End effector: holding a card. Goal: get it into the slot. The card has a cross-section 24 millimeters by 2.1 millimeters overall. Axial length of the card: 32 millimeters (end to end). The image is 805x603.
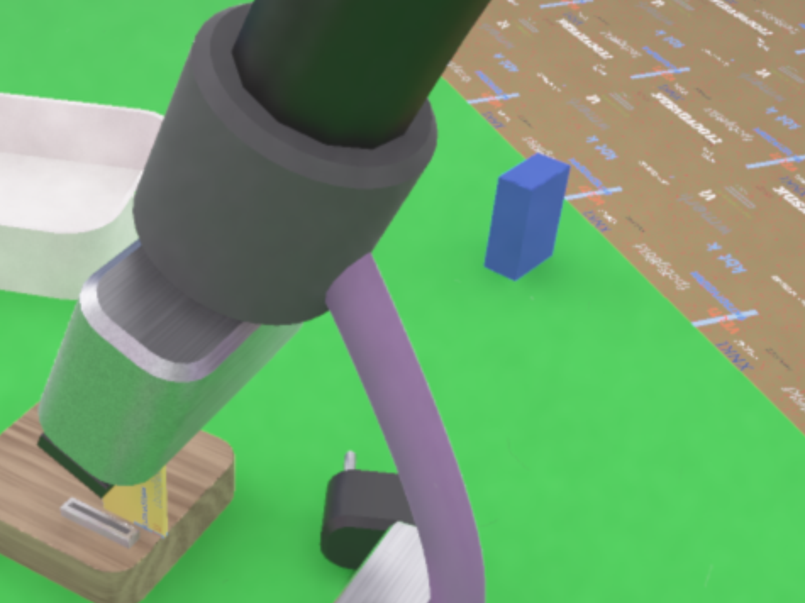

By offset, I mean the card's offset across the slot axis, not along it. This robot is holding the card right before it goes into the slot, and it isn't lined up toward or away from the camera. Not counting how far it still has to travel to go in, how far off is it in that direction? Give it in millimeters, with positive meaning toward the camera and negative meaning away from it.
+4.7 mm

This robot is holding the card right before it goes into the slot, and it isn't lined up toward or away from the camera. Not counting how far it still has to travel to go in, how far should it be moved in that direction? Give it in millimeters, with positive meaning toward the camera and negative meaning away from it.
-4.7 mm

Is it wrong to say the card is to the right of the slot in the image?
No

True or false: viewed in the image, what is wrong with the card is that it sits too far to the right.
True

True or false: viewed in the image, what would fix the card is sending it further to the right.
False
